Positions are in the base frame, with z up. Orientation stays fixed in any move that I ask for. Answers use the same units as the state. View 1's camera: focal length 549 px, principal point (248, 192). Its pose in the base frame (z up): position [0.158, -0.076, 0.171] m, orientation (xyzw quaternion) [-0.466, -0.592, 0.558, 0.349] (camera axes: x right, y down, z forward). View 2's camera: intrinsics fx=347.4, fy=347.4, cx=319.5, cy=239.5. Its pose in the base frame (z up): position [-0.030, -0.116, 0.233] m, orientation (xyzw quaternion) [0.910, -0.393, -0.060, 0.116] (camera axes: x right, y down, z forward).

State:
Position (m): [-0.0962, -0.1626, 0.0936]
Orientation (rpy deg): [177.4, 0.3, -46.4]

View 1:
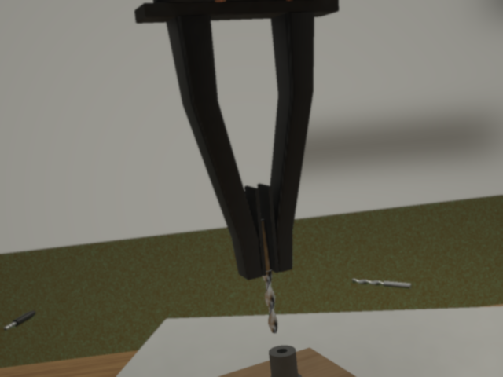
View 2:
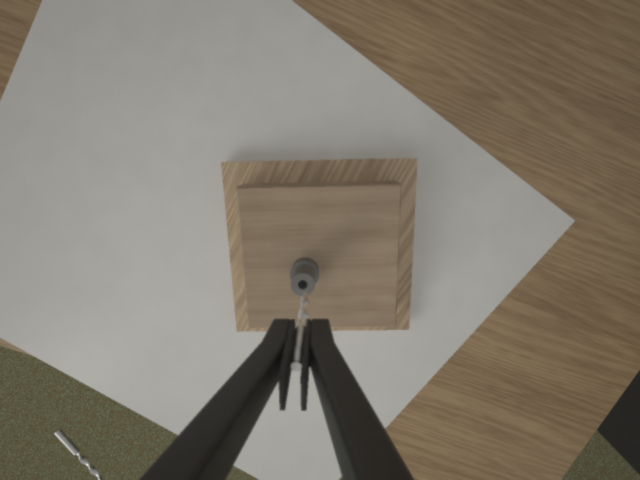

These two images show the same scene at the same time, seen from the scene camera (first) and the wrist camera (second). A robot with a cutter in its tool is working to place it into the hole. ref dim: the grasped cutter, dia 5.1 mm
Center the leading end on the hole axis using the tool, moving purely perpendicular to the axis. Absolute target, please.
[-0.0959, -0.1592, 0.0936]

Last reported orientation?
[177.4, 0.3, -46.4]
